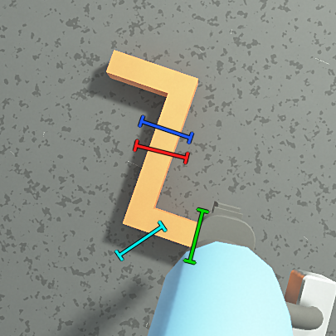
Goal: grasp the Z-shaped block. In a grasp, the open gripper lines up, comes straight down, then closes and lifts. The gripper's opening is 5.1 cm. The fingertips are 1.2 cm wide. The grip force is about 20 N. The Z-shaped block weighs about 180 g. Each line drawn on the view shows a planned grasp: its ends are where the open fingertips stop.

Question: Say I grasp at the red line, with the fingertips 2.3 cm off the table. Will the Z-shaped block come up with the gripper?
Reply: Yes
